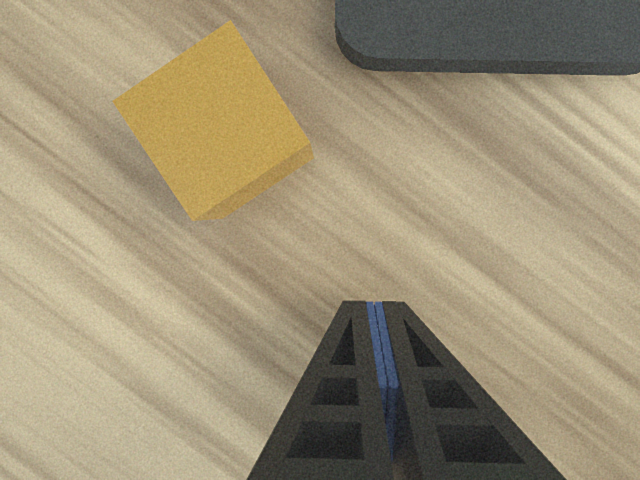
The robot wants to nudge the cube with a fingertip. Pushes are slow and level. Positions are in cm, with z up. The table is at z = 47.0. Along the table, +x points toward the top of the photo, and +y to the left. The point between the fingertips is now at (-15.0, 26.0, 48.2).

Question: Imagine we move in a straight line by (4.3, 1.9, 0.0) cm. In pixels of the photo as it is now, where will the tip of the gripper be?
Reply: (284, 130)

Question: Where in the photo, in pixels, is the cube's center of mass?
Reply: (226, 133)

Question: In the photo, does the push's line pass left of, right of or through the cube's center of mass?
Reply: Right of it

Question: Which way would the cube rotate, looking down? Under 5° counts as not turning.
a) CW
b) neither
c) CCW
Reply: c
